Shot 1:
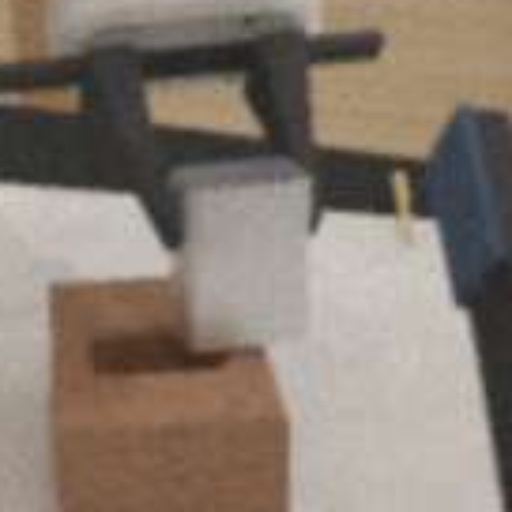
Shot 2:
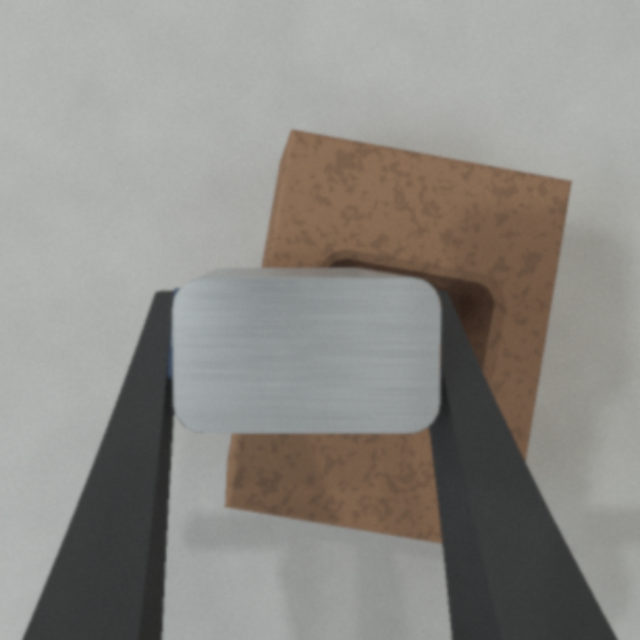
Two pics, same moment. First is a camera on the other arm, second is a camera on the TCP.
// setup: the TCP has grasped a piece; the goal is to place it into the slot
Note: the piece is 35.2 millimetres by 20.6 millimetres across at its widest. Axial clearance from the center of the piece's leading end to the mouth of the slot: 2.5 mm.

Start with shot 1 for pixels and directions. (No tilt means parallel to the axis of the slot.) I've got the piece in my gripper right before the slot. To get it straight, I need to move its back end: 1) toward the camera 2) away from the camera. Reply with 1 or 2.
1
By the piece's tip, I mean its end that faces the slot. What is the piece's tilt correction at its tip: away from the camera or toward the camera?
The tip needs 3.4° away from the camera.
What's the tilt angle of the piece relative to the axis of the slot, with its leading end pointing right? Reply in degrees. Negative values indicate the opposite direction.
-0.9
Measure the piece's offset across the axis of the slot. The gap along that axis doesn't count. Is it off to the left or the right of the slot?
right
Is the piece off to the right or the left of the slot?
It's off to the right.
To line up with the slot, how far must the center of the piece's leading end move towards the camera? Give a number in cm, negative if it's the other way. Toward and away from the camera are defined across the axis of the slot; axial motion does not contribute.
0.60
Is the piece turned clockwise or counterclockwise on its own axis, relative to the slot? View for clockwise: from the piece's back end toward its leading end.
counterclockwise
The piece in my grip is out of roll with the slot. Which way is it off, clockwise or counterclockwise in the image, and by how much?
Counterclockwise, by 10.1°.
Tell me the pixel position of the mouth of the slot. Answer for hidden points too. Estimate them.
(155, 348)
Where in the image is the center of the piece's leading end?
(239, 329)
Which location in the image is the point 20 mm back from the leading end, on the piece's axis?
(239, 264)
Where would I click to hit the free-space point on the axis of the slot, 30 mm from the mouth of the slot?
(151, 253)
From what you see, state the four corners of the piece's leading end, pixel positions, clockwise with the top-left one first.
(169, 320), (285, 306), (312, 338), (190, 354)
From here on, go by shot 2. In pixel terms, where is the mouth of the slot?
(406, 322)
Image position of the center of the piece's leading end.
(289, 319)
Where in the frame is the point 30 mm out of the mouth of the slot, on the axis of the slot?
(453, 332)
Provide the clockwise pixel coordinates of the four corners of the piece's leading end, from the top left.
(202, 268), (376, 268), (376, 370), (202, 370)
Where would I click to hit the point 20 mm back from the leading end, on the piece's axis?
(295, 331)
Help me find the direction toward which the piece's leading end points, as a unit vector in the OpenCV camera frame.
[0.00, -0.03, 1.00]
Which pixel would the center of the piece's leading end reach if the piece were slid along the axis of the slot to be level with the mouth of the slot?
(288, 318)
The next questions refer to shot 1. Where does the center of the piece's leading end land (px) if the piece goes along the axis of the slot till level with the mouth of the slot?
(239, 337)
